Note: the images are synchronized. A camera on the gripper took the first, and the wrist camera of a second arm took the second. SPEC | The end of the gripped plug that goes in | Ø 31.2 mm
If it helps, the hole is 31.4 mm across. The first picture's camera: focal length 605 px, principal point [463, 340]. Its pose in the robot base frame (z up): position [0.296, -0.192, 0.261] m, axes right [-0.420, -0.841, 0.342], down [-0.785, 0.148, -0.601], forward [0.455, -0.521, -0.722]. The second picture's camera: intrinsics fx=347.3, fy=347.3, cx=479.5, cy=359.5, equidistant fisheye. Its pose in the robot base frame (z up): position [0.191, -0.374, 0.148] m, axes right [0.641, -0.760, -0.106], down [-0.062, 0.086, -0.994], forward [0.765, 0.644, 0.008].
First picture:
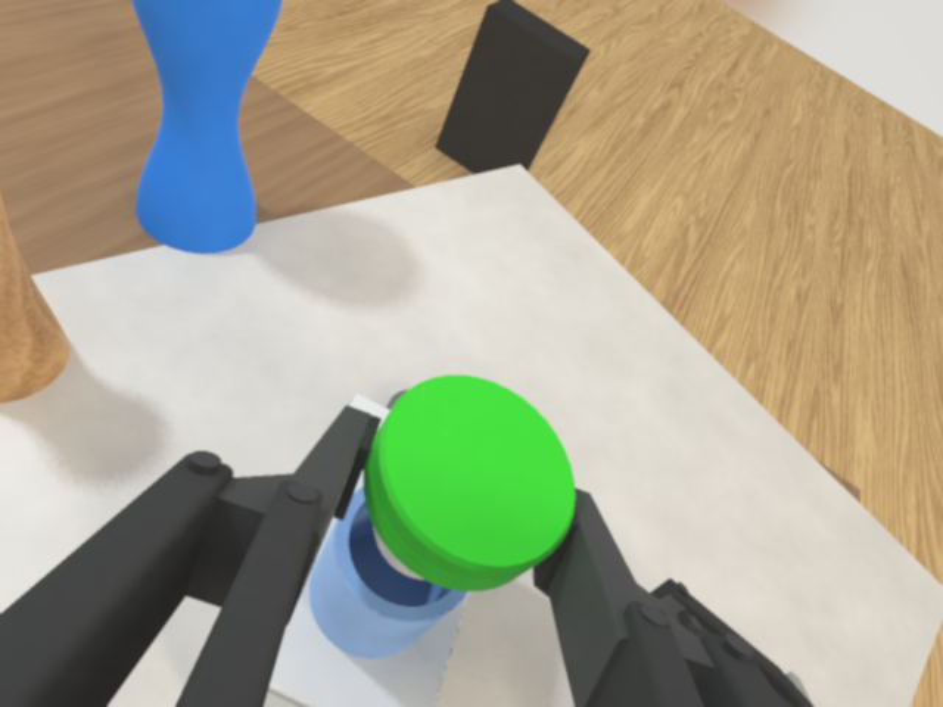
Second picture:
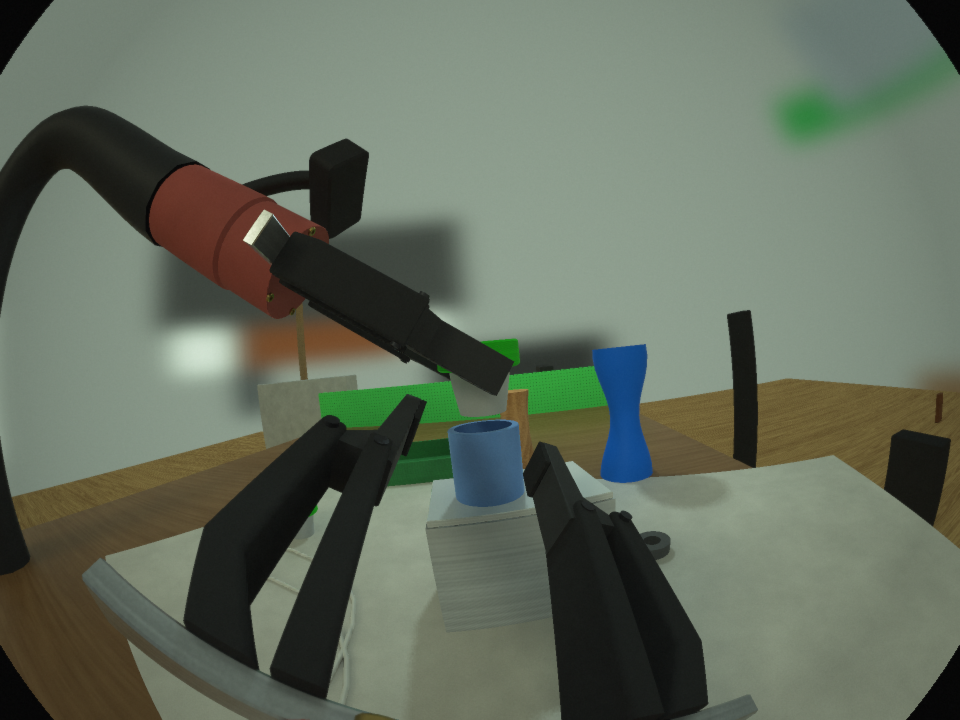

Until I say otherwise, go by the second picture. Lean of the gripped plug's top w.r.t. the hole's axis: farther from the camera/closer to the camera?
Closer

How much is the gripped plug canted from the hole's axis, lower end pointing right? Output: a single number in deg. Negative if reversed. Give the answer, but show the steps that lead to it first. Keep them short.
Lower end at [483, 411]
10 mm back along its center line: [481, 393]
If it were straight, that would be at [481, 393]
The difference has a component of 0.2 px right
At about 1.88 px/mm, that's 0.2 / 1.88 = 0.1 mm
Its top leans asin(0.1 / 10) = 1° that way, so its lower end points left
Answer: -1

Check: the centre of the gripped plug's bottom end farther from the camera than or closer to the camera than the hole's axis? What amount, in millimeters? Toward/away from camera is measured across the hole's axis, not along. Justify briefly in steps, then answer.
The second picture: lower end at [483, 411], hole at [482, 426]
The first picture: lower end at [422, 528], hole at [409, 542]
Let g be the gap along the axis, d the offset away from the second picture's camera, and s the offset to the right in the second picture
s ≈ 1.0 mm
In the second picture it looks 7.8 mm out along the axis: 0.98 g + 0.18 d = 7.8
In the first picture it looks 0.3 mm across the axis (right is positive): -0.98 d - 0.18 s = 0.3
Solving: g = 8.0 mm, d = -0.5 mm
Answer: Closer, 0.5 mm
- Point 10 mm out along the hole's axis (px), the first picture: [421, 527]
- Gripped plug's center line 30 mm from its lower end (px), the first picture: [470, 477]
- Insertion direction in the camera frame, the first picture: [-0.34, 0.60, 0.72]
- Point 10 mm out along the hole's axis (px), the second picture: [481, 408]
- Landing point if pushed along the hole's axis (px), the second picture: [484, 426]
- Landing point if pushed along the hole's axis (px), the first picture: [413, 539]
